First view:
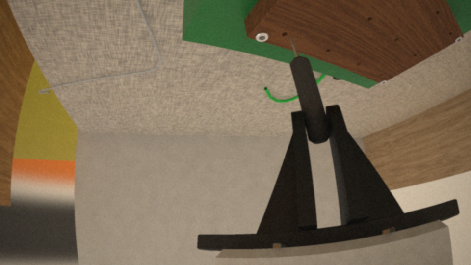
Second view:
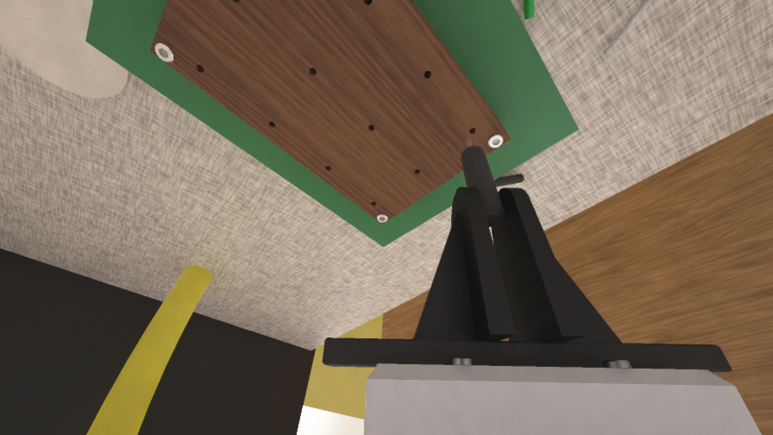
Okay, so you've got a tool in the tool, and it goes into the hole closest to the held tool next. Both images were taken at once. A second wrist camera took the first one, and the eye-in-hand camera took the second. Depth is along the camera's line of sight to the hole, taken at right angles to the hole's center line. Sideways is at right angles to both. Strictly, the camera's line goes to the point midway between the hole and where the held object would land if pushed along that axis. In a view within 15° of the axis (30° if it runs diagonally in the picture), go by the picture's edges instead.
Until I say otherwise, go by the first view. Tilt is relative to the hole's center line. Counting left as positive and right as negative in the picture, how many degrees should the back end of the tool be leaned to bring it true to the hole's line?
2°
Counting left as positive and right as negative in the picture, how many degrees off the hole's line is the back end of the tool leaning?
-2°
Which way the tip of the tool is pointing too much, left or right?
It points too much to the left.
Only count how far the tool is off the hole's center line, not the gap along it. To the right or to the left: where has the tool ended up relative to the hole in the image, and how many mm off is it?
To the right, 2.8 mm
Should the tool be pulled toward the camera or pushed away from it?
pushed
